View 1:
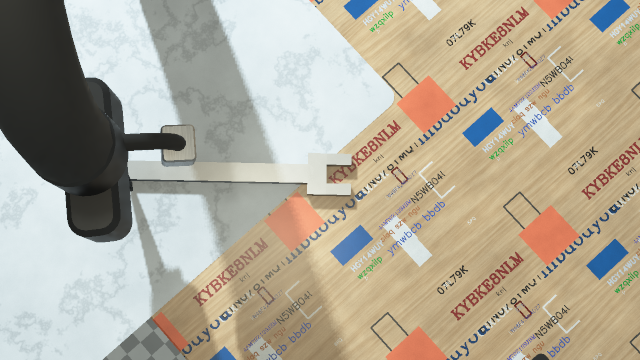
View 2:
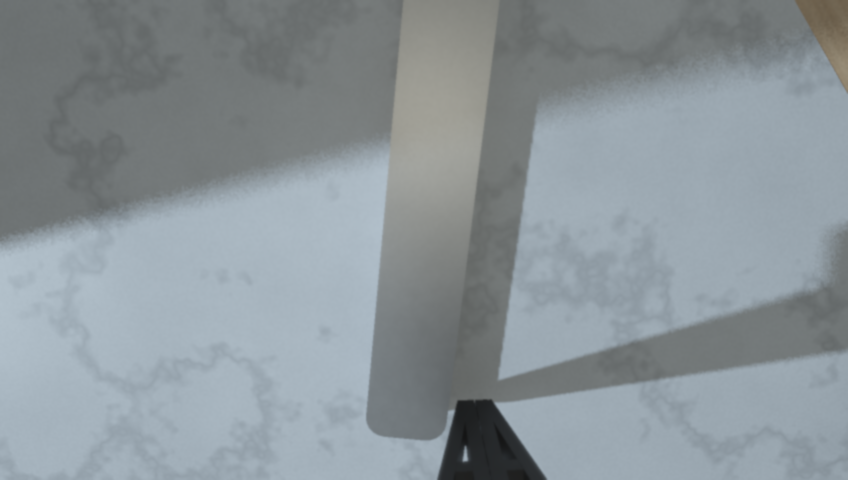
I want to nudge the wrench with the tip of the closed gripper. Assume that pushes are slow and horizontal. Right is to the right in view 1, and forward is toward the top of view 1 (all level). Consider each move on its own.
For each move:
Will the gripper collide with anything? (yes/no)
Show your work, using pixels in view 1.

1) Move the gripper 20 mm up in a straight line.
Path of the gripper's tip: (130, 187) to (126, 183)
Height above the table: 5 mm to 25 mm
Nothing is in the way.
Answer: no

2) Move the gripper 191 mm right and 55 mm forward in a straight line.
Path of the gripper's tip: (130, 187) to (324, 131)
Height above the table: 5 mm to 5 mm
After 6 mm, a finger hits the wrench at (137, 179).
Answer: yes

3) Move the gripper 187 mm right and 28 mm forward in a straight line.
Path of the gripper's tip: (130, 187) to (320, 159)
Height above the table: 5 mm to 5 mm
After 9 mm, a finger hits the wrench at (140, 179).
Answer: yes
